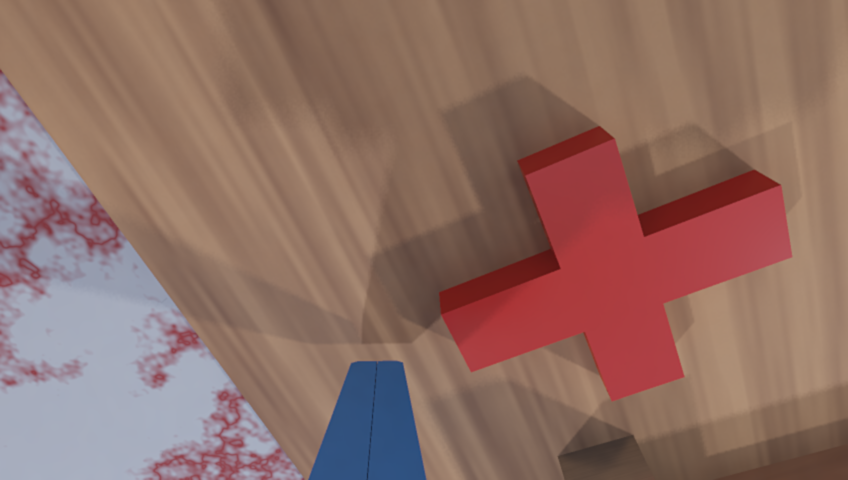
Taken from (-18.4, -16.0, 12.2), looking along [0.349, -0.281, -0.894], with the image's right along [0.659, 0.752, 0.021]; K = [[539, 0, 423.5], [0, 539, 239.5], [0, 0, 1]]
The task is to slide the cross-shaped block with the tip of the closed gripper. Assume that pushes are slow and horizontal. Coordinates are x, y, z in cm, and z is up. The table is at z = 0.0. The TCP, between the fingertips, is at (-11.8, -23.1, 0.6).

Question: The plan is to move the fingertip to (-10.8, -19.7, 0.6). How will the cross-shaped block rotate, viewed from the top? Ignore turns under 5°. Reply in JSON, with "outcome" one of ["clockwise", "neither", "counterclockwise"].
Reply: {"outcome": "neither"}

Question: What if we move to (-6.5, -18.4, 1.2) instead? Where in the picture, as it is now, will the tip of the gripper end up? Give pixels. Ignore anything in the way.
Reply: (635, 403)

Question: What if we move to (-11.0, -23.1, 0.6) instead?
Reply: (398, 383)
